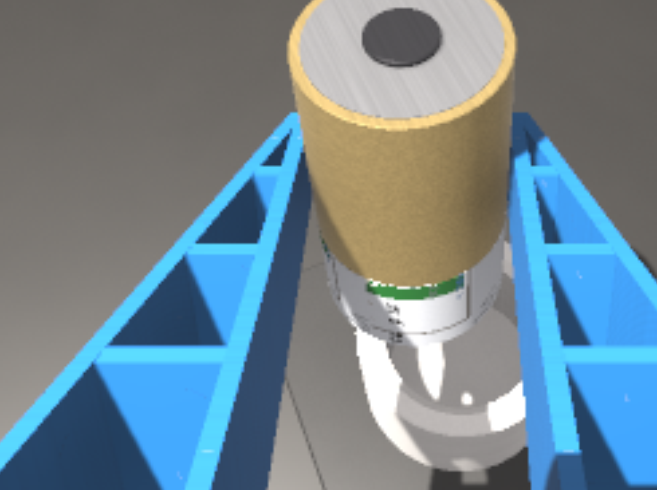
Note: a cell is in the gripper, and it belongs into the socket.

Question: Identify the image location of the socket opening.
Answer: (461, 327)

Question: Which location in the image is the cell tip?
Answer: (415, 267)

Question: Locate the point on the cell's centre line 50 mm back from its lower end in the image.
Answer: (404, 91)

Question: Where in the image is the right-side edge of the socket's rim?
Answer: (538, 326)

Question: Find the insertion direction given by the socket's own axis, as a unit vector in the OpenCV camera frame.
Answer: [0.00, 0.56, 0.83]

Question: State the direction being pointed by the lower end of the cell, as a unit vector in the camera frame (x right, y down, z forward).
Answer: [0.01, 0.68, 0.73]

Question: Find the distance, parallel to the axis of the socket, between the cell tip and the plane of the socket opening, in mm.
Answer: 41.7 mm

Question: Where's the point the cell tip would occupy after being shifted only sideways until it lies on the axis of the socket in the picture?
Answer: (464, 250)

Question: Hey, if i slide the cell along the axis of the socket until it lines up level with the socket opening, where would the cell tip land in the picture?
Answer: (420, 343)

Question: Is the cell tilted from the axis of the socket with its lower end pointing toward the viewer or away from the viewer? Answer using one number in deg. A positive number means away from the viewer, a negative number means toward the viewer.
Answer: -9

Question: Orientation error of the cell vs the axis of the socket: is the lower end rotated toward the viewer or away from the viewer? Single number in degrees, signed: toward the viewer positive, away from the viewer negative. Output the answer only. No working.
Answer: 9

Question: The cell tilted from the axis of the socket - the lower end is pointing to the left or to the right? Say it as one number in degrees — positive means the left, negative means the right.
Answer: -1

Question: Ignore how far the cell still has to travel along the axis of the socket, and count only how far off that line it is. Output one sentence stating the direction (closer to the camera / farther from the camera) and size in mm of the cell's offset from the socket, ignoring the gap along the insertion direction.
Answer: The cell is 3.5 mm closer to the camera.
